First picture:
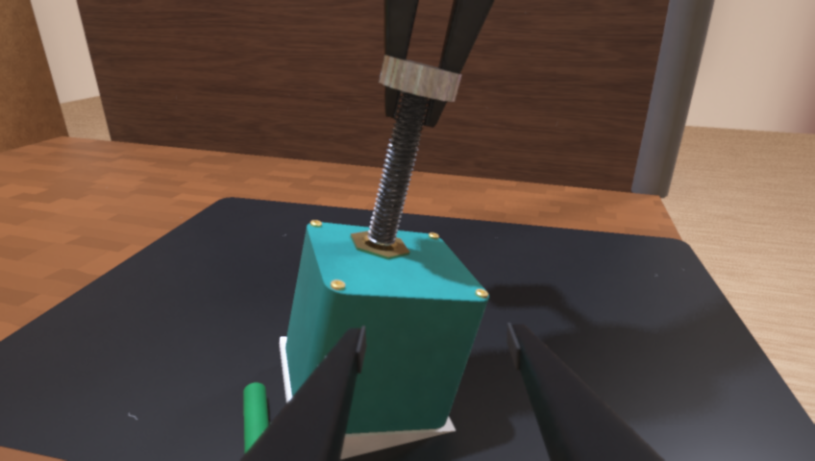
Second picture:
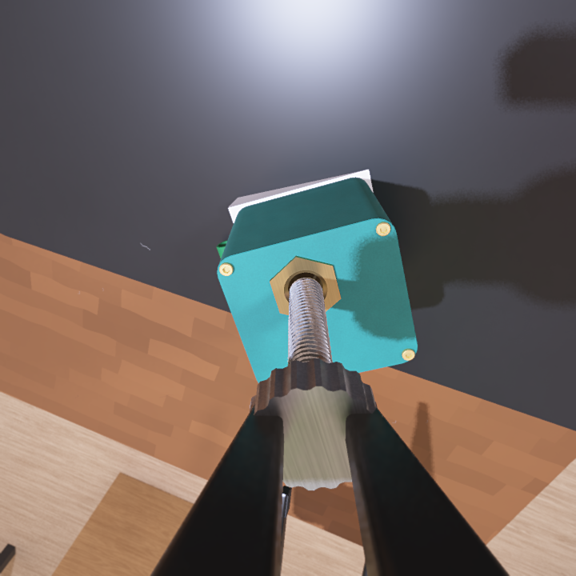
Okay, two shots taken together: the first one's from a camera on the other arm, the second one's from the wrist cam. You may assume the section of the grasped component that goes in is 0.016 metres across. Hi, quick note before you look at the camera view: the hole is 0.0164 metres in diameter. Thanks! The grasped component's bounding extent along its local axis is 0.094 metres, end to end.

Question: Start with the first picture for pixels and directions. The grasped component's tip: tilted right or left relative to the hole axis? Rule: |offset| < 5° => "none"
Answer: none

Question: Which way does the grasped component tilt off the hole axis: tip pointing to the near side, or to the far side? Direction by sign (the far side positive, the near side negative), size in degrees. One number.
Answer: 0

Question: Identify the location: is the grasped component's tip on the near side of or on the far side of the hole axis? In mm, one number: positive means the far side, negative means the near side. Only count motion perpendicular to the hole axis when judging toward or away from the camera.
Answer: -0.1
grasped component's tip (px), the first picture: [381, 239]
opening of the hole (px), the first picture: [380, 242]
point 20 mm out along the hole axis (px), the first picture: [388, 209]
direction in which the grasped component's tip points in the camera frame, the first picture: [-0.24, 0.91, 0.34]
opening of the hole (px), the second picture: [305, 290]
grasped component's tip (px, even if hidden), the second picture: [305, 292]
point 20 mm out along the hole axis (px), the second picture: [306, 311]
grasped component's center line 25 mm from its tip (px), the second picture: [307, 319]
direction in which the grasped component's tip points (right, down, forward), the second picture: [0.02, -0.43, 0.90]
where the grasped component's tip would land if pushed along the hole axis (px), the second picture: [305, 290]
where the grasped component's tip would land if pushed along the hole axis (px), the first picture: [380, 242]

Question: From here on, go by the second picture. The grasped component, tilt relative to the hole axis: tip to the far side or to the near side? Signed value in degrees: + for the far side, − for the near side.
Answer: 0

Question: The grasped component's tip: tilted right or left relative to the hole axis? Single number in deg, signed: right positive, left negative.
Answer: 0
